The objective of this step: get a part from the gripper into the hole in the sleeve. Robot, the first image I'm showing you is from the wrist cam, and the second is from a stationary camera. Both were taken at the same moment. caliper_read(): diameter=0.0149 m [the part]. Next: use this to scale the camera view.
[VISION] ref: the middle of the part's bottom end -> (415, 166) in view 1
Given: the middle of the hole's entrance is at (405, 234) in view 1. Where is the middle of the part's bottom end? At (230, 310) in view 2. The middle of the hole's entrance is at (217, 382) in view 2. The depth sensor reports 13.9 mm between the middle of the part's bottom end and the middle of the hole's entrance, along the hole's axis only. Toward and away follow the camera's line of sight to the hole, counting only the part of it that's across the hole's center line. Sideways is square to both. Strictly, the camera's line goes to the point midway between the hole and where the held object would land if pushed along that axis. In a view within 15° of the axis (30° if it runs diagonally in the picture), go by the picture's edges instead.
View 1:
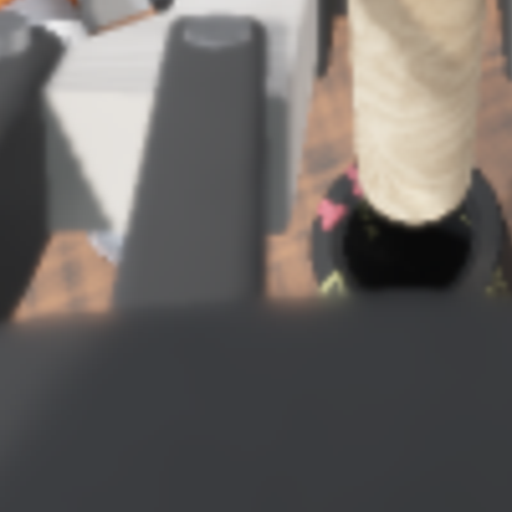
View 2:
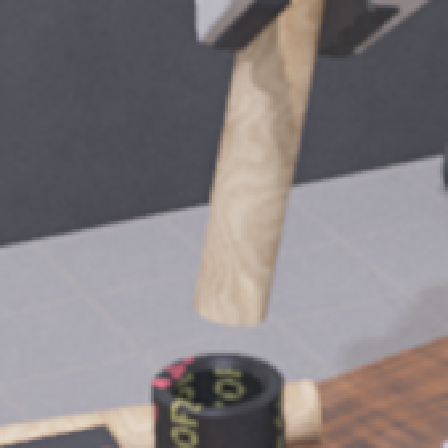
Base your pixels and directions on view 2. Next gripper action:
Tilt the part's top 11° left and 2° to the near side, pivoting on its leading end. Move the part 2.9 mm left and 4.4 mm to the near side. Then guide it straight in.

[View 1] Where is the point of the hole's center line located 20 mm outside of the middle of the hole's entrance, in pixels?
(374, 174)

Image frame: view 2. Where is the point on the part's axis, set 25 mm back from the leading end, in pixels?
(250, 196)

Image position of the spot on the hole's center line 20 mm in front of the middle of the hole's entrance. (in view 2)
(215, 292)

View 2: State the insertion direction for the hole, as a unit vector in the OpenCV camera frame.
[0.00, 0.93, 0.37]

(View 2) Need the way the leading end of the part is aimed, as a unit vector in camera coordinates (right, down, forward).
[-0.19, 0.93, 0.31]

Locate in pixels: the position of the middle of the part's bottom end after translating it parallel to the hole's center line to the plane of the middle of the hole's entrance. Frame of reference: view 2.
(231, 371)

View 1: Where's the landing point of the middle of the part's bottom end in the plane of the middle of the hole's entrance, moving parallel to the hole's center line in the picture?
(434, 208)
